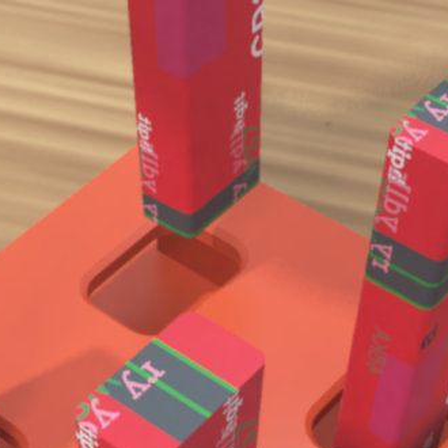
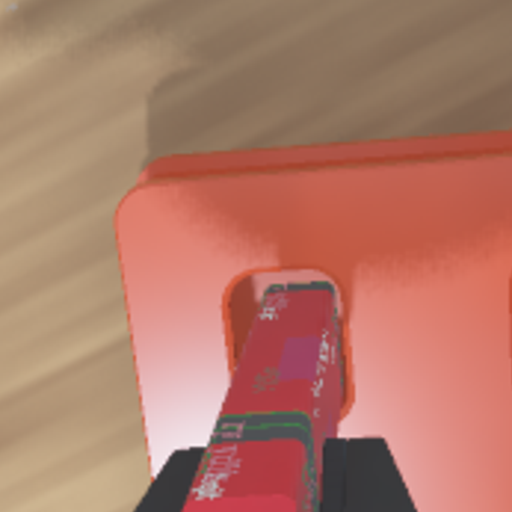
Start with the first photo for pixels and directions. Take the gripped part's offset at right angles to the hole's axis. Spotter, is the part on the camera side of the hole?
No
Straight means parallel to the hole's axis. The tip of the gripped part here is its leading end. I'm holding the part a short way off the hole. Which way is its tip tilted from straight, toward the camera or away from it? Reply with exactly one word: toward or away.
toward
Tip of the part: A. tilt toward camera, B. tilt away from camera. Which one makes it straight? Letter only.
B
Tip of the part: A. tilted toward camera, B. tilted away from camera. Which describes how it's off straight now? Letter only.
A
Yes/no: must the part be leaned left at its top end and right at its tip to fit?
no
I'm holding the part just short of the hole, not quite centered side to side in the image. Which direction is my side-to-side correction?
Leftward.
